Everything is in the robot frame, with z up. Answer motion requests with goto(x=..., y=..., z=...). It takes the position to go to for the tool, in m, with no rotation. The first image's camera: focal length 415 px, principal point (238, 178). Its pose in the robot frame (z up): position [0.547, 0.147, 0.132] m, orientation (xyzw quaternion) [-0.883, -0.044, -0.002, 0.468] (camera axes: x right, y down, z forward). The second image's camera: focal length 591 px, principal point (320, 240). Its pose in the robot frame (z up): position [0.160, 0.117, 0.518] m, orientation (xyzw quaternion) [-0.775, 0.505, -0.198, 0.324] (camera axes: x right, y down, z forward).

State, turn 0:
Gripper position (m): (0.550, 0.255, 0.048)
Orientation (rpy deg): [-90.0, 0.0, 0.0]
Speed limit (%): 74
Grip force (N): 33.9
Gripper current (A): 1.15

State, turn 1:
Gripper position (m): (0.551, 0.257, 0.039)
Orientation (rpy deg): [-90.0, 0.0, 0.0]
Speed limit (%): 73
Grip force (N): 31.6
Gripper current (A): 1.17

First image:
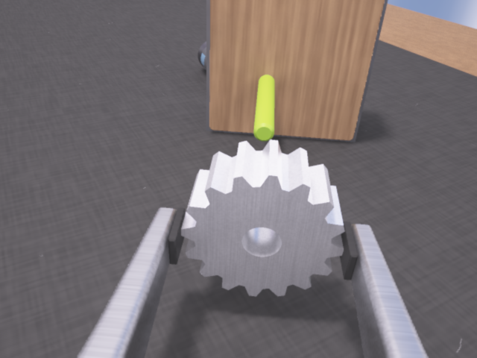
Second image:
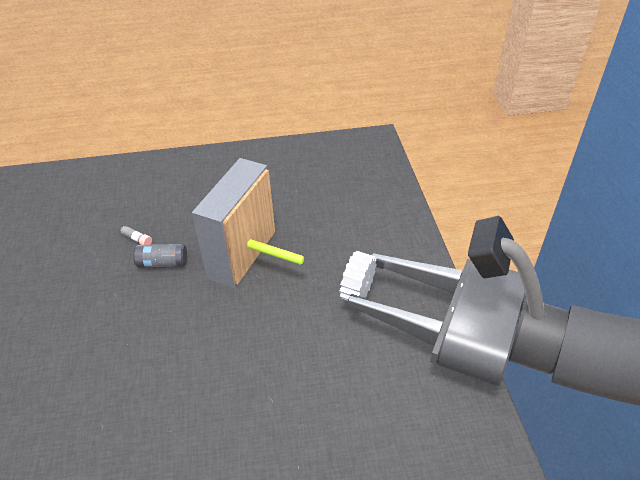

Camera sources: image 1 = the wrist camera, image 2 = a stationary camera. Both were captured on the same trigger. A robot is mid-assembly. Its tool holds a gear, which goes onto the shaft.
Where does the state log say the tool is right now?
(0.551, 0.257, 0.039)
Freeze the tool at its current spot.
goto(x=0.551, y=0.257, z=0.039)
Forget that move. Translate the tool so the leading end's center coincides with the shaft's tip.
goto(x=0.550, y=0.312, z=0.039)
